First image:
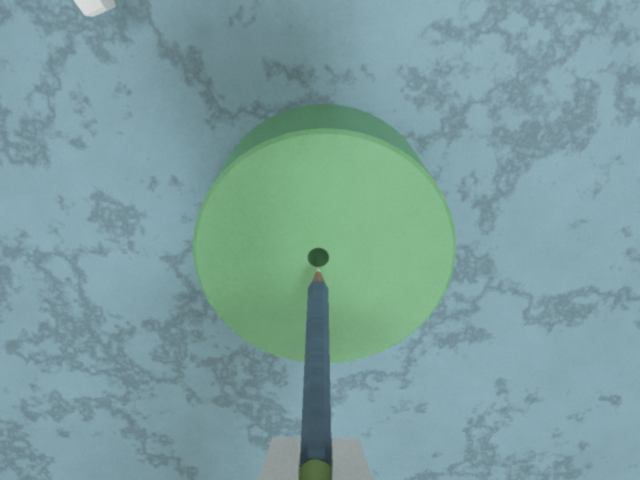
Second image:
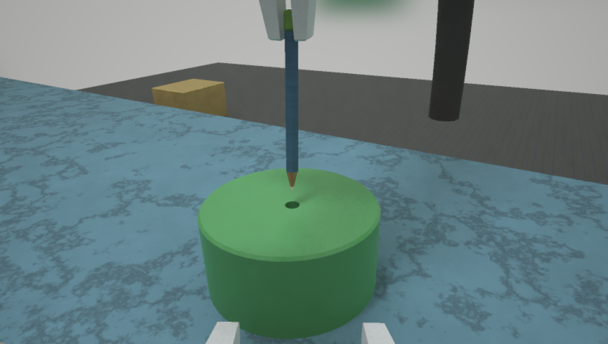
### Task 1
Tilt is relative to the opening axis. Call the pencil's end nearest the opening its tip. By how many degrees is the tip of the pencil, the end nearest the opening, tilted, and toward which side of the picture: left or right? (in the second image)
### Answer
2° to the left
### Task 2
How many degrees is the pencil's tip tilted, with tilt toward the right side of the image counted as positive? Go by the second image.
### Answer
-2°
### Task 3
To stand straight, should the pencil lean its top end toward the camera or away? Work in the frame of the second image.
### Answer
toward
